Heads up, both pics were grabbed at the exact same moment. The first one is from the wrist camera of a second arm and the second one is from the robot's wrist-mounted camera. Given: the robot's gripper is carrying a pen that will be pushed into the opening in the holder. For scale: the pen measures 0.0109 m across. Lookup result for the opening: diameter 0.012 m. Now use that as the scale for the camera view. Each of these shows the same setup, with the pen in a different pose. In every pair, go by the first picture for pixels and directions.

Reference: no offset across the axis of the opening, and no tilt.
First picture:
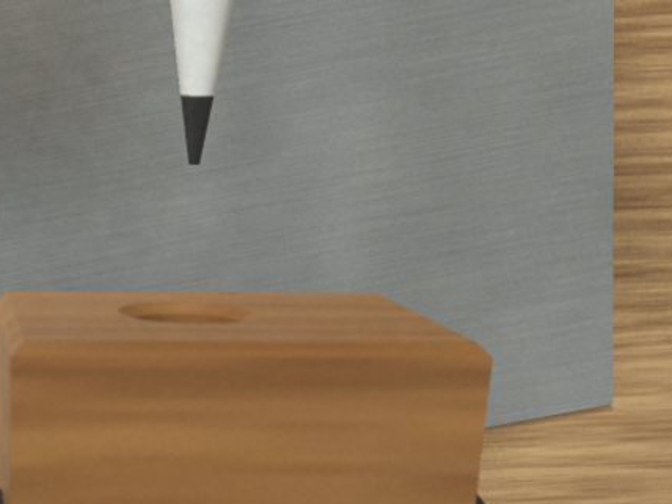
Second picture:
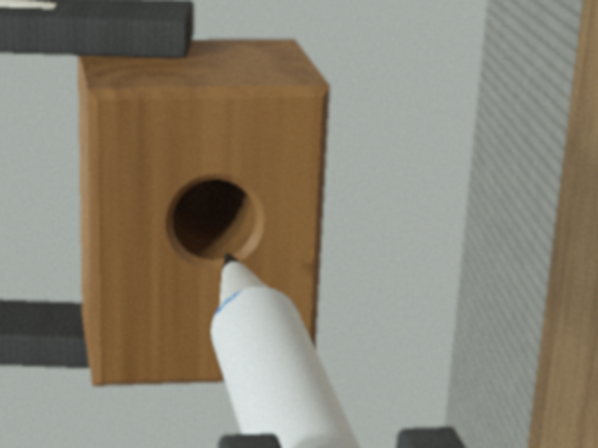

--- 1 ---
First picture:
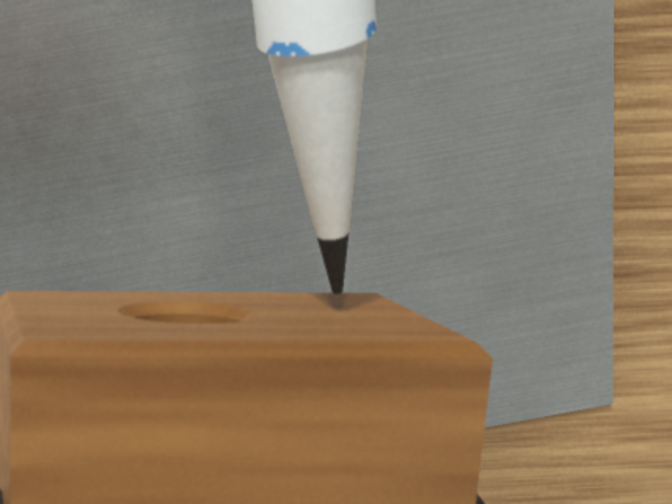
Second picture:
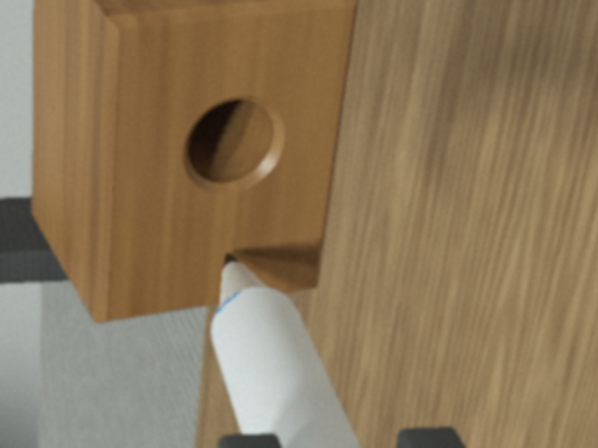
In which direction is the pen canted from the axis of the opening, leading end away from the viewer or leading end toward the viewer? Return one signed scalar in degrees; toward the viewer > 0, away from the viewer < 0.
-18

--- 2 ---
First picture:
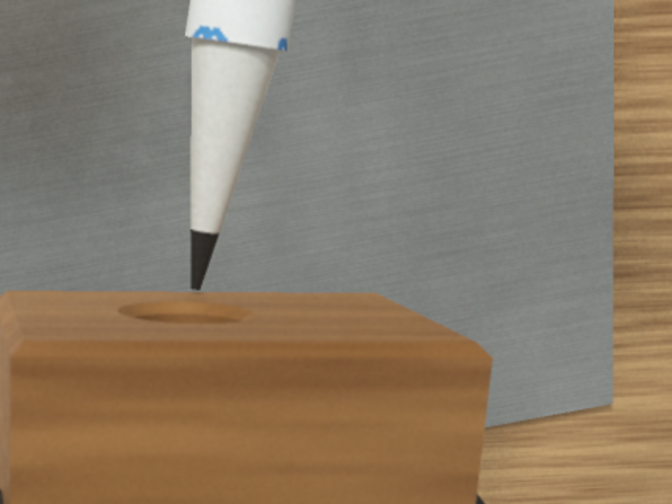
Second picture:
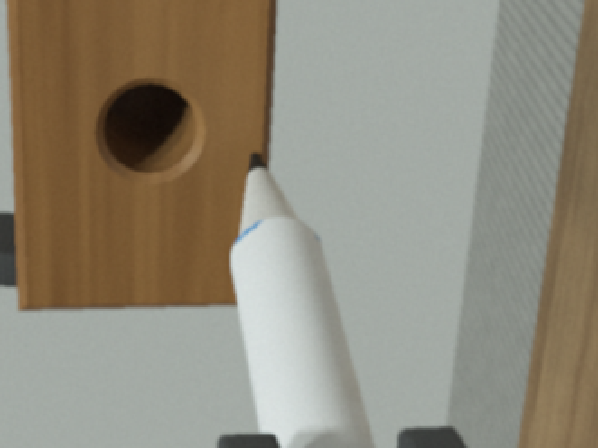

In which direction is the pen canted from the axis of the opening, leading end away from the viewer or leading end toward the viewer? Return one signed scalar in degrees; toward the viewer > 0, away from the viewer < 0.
0

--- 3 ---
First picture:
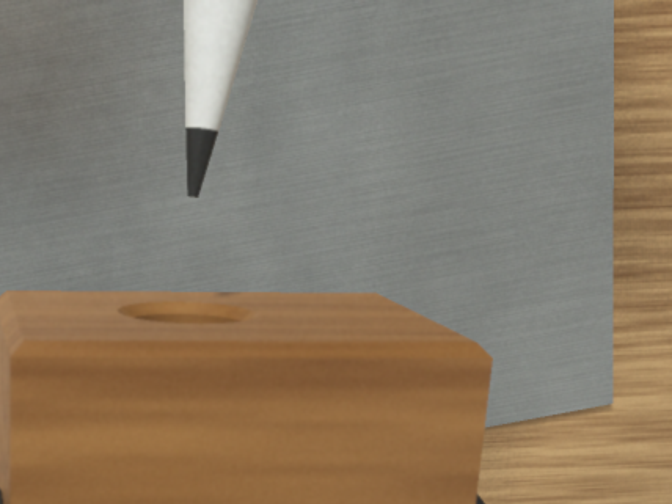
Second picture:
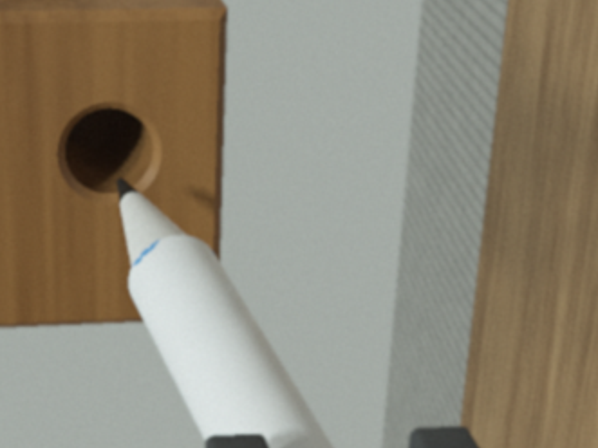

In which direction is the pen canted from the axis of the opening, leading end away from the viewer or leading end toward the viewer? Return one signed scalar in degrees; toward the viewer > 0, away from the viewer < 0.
9
